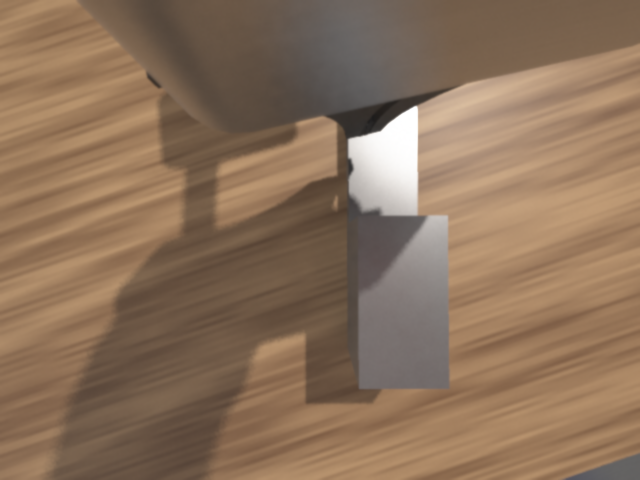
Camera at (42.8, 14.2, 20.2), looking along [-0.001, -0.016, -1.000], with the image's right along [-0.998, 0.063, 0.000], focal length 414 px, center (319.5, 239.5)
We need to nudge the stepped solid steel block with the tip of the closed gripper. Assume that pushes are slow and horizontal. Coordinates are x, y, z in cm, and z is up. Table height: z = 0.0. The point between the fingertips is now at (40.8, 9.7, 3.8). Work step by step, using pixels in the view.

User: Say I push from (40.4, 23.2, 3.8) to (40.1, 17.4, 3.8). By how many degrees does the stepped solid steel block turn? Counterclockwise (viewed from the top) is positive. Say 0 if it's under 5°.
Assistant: Center of mass: (387, 254)
Path: (394, 471) to (393, 323)
The line of the push goes through the center of mass.
That leaves almost no lever to turn it.
Answer: 0
